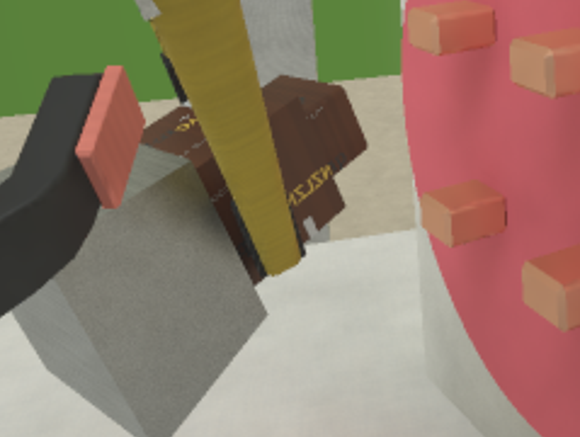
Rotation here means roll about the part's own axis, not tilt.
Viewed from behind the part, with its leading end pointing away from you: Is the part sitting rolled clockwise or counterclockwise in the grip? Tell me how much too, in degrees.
Counterclockwise, 26.2°
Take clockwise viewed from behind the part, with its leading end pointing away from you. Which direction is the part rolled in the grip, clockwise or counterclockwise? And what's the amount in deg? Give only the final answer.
Counterclockwise, 26.2°
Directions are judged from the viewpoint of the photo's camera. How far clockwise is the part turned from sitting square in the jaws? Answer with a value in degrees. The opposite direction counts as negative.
-26.2
